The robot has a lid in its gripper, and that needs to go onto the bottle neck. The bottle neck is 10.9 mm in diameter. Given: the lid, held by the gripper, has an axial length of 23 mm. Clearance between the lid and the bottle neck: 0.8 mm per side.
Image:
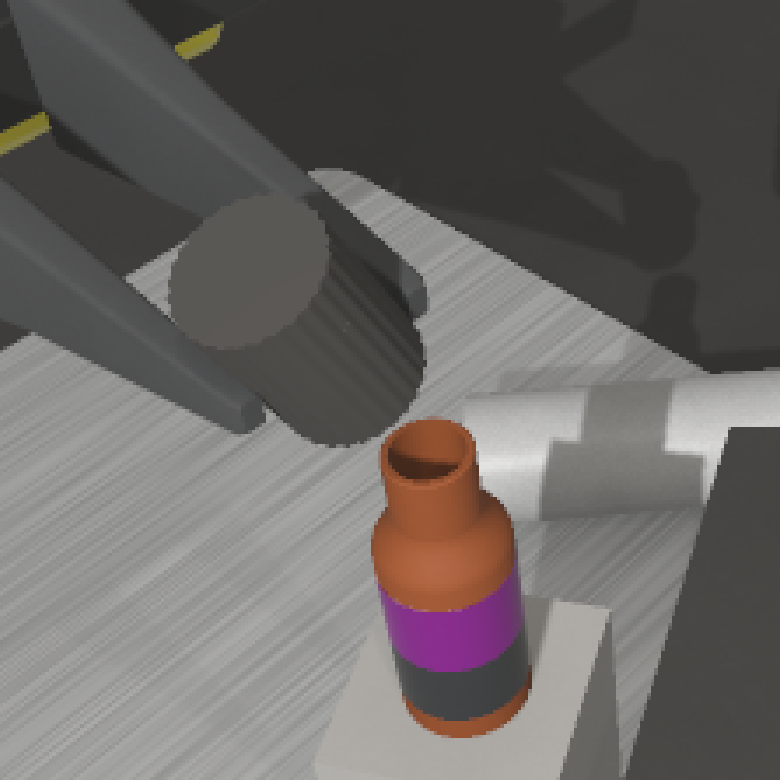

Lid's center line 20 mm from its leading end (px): [261, 283]
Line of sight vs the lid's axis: 37°
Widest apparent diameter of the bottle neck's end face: 98 px
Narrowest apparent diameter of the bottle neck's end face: 69 px

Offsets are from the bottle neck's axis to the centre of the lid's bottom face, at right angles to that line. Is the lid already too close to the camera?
Yes

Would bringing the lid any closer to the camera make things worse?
Yes
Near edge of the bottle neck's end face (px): [434, 486]
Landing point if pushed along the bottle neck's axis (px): [373, 471]
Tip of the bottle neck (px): [427, 451]

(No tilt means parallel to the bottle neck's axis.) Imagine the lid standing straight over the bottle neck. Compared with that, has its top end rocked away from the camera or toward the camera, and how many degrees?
Toward the camera, 15 degrees.

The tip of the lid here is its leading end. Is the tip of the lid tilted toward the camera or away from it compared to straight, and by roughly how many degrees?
Away from the camera, 15°
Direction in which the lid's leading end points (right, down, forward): [0.26, 0.45, 0.85]
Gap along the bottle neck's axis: 14.9 mm

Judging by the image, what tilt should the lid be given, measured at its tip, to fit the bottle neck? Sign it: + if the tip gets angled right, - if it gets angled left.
-19°

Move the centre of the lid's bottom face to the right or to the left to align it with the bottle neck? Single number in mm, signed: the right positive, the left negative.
6.3
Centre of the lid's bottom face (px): [352, 375]
